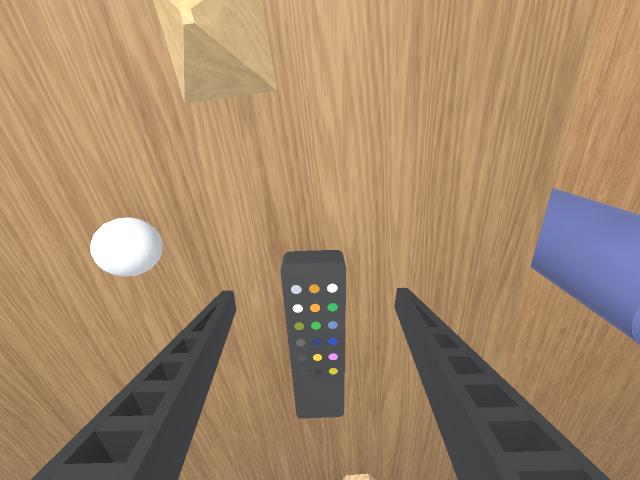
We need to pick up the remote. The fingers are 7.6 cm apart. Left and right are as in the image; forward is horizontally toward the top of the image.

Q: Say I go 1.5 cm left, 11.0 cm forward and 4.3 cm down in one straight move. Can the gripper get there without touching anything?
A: No.
